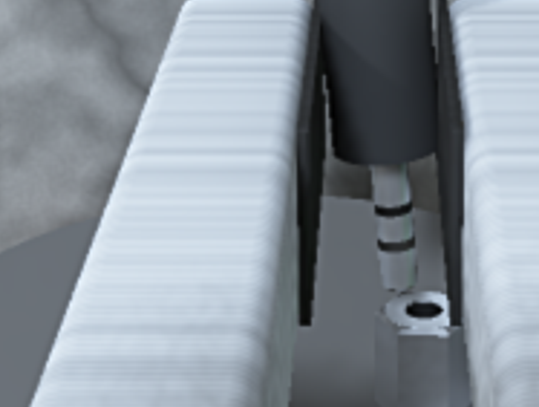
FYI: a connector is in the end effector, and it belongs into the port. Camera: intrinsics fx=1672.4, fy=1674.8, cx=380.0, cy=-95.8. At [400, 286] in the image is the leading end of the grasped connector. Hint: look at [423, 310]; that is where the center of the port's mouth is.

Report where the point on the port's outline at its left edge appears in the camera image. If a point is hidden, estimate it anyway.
[404, 310]
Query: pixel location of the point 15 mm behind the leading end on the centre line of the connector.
[386, 136]
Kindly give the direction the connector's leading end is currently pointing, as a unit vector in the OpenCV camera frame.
[0.09, 0.98, 0.19]
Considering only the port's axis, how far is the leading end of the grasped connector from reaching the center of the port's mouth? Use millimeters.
3.7 mm
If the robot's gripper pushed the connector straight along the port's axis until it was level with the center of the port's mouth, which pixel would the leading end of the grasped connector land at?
[400, 321]
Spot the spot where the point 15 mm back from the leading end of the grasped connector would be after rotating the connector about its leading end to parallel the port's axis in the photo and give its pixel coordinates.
[401, 139]
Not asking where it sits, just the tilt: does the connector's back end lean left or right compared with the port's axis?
left
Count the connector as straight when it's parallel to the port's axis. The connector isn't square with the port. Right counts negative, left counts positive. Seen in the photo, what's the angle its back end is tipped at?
5°
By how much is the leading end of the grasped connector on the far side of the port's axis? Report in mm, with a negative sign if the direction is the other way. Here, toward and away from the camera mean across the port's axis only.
-2.4
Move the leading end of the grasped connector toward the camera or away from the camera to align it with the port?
away
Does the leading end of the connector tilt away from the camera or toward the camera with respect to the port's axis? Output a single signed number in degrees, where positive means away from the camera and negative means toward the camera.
-3
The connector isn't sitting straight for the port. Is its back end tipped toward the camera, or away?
Away
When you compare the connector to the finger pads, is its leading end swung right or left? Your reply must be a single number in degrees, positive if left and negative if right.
-5
